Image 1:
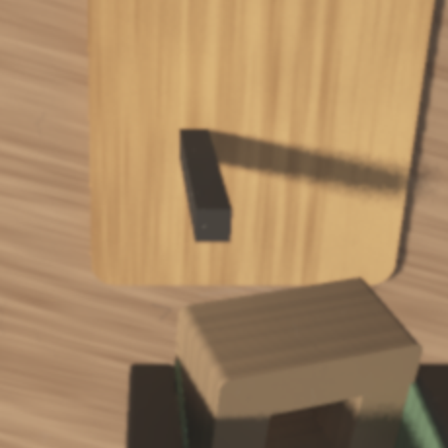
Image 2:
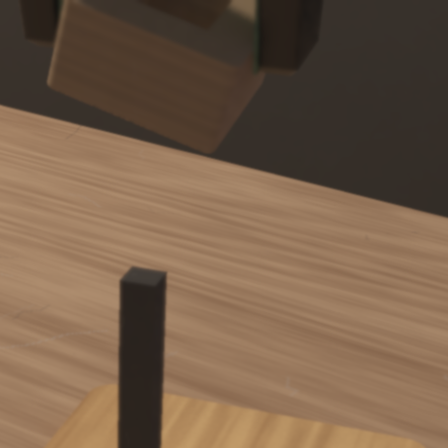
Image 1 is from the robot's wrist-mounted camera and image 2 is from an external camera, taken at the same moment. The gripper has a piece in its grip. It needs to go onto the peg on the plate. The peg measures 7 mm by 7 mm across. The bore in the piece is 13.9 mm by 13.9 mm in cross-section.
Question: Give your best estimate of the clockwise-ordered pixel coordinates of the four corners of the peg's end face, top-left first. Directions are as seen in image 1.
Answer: [196, 209], [232, 209], [230, 242], [194, 242]
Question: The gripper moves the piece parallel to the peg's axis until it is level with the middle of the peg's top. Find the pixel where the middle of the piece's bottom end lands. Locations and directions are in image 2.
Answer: [153, 291]
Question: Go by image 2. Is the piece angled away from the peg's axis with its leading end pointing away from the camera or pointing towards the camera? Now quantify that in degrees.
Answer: 14° away
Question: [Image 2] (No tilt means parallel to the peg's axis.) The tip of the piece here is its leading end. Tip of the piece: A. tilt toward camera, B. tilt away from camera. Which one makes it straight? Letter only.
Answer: A
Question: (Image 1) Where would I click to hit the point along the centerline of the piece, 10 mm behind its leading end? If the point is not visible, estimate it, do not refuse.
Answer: [290, 410]
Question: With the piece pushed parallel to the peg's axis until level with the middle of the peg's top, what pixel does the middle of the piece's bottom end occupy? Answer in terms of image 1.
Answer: [232, 254]
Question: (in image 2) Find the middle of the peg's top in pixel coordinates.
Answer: [143, 275]
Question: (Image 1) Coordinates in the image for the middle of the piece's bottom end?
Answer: [262, 365]
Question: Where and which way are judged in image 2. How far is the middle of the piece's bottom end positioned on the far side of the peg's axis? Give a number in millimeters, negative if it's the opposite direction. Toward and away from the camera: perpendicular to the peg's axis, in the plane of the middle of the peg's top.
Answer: -7
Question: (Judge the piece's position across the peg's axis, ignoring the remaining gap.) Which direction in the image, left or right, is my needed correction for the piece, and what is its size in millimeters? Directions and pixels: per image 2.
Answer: Left, 2 mm
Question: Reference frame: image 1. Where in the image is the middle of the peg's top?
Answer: [213, 226]
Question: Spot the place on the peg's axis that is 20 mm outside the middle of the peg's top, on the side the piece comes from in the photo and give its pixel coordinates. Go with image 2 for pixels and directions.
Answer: [145, 173]
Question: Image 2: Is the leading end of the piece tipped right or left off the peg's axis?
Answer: Left
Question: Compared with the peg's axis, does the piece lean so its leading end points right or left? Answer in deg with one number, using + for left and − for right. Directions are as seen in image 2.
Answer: 12
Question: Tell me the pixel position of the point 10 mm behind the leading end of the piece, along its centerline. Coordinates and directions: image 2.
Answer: [173, 31]
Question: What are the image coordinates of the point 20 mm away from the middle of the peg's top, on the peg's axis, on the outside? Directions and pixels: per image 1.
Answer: [225, 274]
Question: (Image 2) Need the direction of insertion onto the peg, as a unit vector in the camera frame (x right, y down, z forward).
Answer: [-0.03, 0.88, 0.47]
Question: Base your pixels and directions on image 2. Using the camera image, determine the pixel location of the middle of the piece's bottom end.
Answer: [158, 83]
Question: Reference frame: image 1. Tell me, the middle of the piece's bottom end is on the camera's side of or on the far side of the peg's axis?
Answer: Far side
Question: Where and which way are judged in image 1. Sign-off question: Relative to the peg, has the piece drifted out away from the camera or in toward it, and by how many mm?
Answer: Out away from the camera, 7 mm
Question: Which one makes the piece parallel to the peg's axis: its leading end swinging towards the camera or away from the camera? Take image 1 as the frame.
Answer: Away
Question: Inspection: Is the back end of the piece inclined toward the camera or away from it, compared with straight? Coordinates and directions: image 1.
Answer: The back end is inclined 13° away from the camera.
